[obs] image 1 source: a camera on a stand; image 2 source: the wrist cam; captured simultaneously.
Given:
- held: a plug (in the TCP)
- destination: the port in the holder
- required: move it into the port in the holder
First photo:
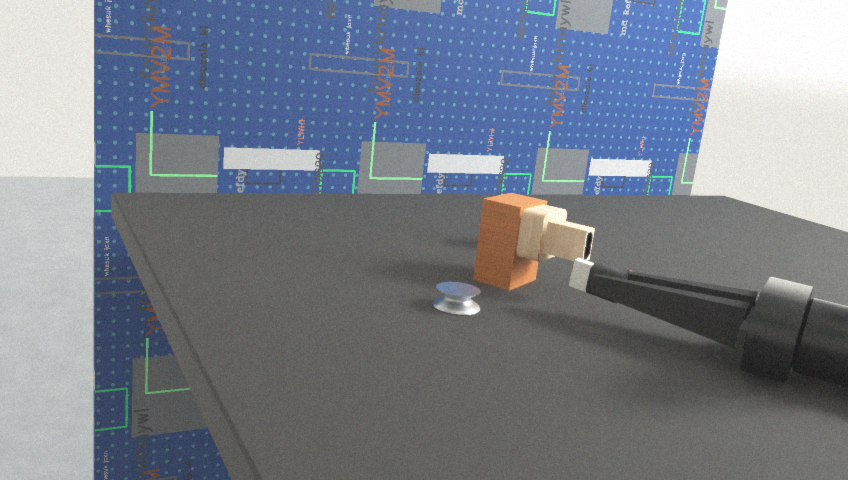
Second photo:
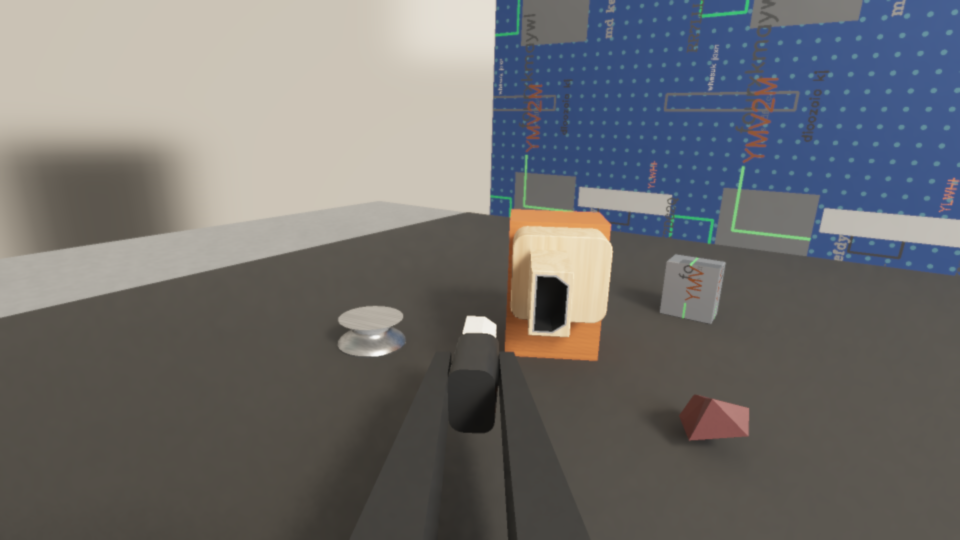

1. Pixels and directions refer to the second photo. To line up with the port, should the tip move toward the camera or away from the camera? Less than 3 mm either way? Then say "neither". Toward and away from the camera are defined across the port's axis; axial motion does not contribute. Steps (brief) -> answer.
The second photo: tip at (481, 341), port at (550, 304)
The first photo: tip at (574, 271), port at (588, 245)
Let g be the gap along the axis, d the offset away from the second photo's camera, and s the offset to the right in the second photo
s ≈ -27.9 mm
In the second photo it looks 10.9 mm out along the axis: 0.35 g + 0.92 d + 0.19 s = 10.9
In the first photo it looks -5.3 mm out along the axis: 0.93 g + 0.1 d + 0.35 s = -5.3
Solving: g = 3.0 mm, d = 16.5 mm
Answer: toward
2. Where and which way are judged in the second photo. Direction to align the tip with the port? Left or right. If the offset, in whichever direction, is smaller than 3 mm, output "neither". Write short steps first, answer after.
Tip at (481, 341), port at (550, 304)
Gap along the axis ≈ 3.0 mm
Pushed straight in, it lands at (482, 338)
Its miss has a component of 67.4 px left
Scale that way ≈ 2.42 px/mm
Offset = 67.4 / 2.42 = 27.9 mm
Answer: right
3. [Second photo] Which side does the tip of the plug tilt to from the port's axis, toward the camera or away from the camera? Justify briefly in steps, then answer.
If it were straight, the plug would be seen about 25° from end-on
It's seen about 29° from end-on
Its tail end leans 29 - 25 = 4° away from the camera, so its tip points toward the camera
Answer: toward
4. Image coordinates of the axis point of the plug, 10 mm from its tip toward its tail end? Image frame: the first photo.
(585, 275)
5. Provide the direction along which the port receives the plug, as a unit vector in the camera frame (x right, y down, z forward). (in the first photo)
[-0.81, -0.23, 0.54]
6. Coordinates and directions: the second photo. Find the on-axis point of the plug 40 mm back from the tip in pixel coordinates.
(471, 399)
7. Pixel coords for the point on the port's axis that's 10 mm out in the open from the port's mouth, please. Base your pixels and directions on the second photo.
(552, 313)
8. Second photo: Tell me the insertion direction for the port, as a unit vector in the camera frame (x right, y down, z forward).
[0.08, -0.28, 0.96]
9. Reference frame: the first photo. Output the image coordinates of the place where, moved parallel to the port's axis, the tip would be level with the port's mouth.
(571, 270)
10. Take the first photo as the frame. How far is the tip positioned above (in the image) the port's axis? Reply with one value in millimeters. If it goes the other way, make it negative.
-23.6
